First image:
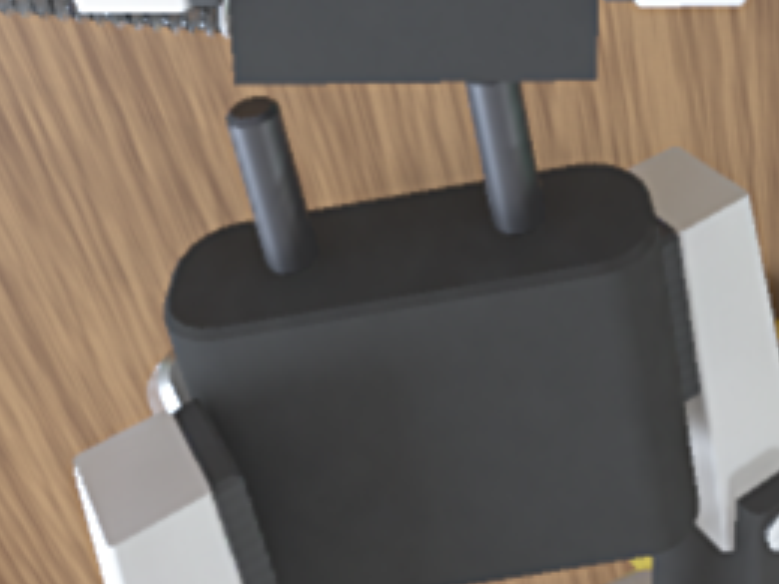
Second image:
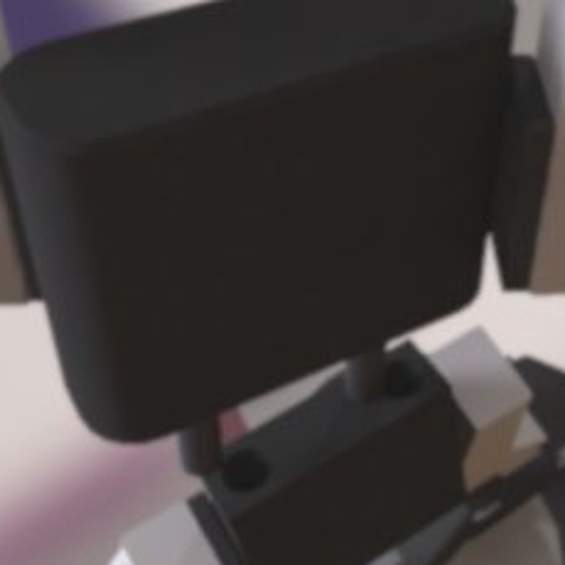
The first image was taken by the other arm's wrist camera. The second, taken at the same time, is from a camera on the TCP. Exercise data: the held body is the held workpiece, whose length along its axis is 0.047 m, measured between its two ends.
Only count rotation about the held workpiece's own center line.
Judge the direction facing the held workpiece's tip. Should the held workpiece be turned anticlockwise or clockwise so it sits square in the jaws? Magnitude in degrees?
28° anticlockwise

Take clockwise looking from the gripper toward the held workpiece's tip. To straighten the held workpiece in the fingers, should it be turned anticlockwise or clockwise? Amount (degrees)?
28° clockwise

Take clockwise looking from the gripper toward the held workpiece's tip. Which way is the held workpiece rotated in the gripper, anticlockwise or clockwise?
Anticlockwise
